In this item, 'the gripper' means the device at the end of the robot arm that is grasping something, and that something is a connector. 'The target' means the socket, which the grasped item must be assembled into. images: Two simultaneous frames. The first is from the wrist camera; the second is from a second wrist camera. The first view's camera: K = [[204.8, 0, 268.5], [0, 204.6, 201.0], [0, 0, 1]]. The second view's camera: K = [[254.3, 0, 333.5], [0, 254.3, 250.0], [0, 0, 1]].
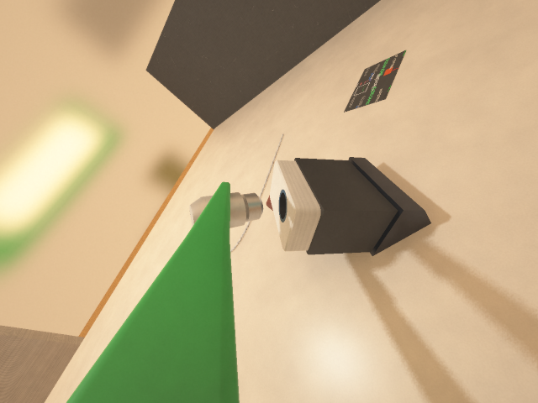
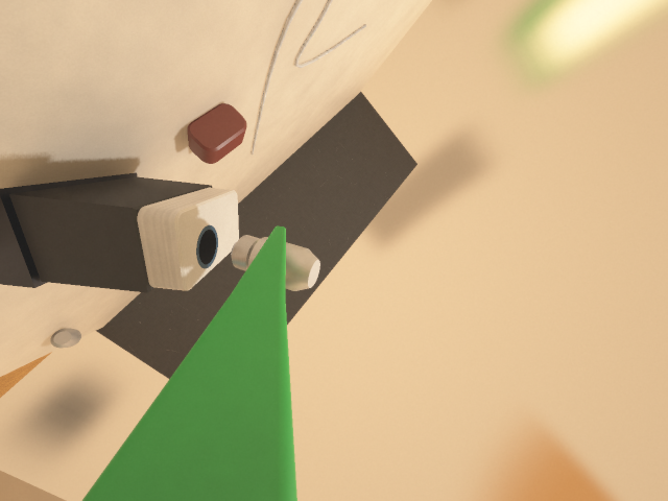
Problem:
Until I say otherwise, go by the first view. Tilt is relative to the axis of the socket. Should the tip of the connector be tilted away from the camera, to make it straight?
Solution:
No

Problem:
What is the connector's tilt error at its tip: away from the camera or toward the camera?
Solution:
The tip is off by 15.7° away from the camera.

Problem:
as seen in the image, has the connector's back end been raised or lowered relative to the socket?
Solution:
it's been lowered.
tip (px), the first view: (259, 205)
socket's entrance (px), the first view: (282, 205)
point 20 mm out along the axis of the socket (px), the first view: (254, 205)
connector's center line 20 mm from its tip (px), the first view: (231, 210)
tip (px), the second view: (239, 250)
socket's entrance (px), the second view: (208, 246)
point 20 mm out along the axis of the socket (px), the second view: (245, 251)
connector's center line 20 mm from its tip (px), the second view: (271, 260)
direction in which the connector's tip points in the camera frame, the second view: [-0.93, -0.26, 0.25]
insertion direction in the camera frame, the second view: [-0.99, -0.11, -0.01]
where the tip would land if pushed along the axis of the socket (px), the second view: (208, 247)
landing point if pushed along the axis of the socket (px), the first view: (282, 205)
